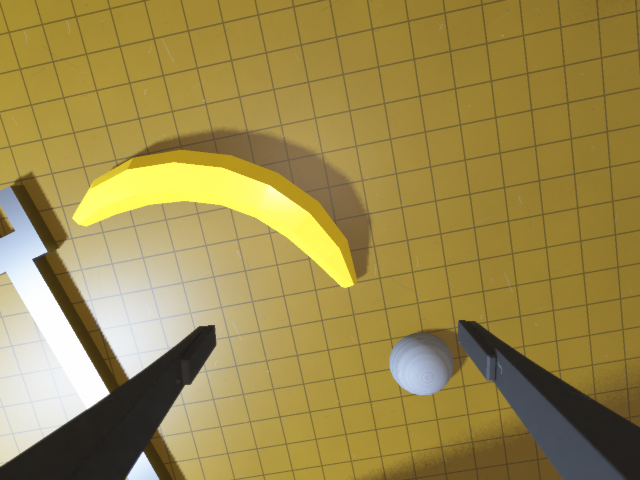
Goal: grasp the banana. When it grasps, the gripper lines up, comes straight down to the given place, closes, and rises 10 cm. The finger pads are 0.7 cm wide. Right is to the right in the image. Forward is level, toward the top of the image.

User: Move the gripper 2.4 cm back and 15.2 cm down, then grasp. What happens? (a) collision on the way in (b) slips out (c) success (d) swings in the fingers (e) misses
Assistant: b
